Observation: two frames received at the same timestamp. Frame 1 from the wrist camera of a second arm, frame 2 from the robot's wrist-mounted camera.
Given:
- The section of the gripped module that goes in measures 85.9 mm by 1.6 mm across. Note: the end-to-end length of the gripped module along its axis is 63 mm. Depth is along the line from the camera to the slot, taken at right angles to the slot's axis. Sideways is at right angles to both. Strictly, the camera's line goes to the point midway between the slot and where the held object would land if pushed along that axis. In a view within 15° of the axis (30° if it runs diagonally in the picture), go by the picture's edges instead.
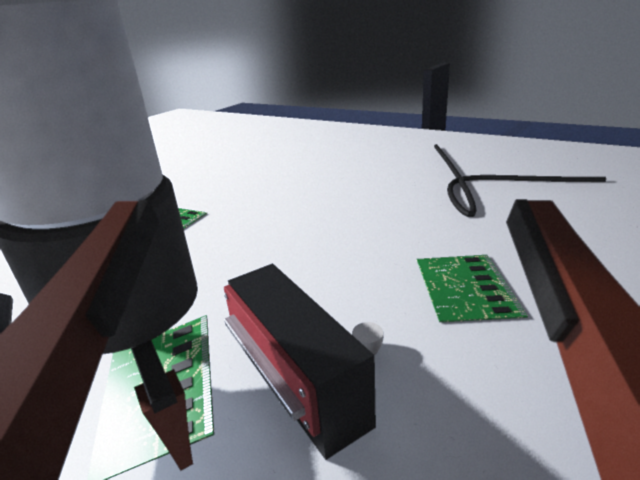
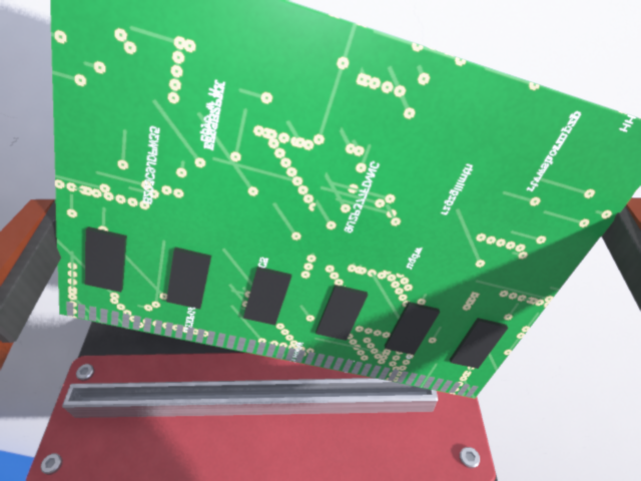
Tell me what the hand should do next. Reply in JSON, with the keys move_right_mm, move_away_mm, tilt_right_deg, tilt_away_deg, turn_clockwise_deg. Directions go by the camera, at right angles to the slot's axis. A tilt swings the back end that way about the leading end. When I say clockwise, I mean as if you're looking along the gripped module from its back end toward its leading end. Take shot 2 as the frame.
{"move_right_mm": -9.0, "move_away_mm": 5.7, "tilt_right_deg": -22, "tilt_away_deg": -7, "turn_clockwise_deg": -2}
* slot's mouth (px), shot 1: [253, 363]
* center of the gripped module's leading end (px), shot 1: [210, 365]
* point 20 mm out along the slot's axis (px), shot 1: [220, 379]
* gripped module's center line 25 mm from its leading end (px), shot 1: [167, 383]
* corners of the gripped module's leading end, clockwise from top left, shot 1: [206, 316], [207, 318], [214, 431], [212, 429]
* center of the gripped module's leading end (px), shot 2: [283, 357]
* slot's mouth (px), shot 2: [249, 391]
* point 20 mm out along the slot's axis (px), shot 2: [235, 350]
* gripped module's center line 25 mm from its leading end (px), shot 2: [318, 262]
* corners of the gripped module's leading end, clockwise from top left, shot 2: [74, 311], [464, 391], [466, 397], [70, 317]
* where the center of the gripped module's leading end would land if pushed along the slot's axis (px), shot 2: [291, 401]
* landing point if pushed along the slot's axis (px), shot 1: [245, 349]
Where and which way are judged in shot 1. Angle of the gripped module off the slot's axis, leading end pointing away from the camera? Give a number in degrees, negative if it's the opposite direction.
-23
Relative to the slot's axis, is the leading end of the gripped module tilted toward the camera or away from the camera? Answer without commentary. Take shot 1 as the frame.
toward
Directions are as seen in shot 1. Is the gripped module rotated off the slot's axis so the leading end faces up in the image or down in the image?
down
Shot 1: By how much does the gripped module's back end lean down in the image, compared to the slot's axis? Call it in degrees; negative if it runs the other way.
-3
